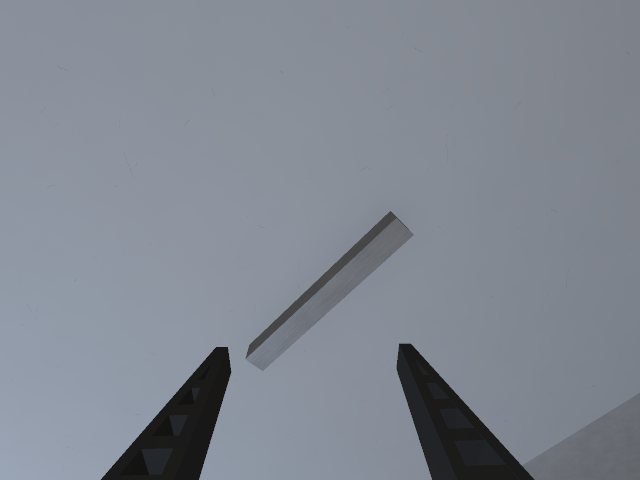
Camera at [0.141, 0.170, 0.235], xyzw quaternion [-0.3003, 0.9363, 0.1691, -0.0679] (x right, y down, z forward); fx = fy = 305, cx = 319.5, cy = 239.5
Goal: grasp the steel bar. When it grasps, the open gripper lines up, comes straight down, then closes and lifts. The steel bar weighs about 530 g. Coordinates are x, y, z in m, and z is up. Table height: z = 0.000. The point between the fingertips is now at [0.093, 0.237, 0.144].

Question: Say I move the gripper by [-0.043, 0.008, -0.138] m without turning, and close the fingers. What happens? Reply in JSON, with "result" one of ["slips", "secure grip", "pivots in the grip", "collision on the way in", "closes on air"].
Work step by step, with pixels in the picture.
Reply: Open fingertips: [311, 269] and [386, 268]
Their height above the table: 0.006 m
Way in: clear.
The fingers overlap it by 0.013 m from their tips.
Width at the pads: 0.039 m
Once gripped, the pads press on it about 25° from head-on.
Weight: about 530 g
Center of mass: [322, 295], 0.032 m horizontally from the middle of where it's gripped
That's more twist than the pads can resist.
Answer: {"result": "pivots in the grip"}
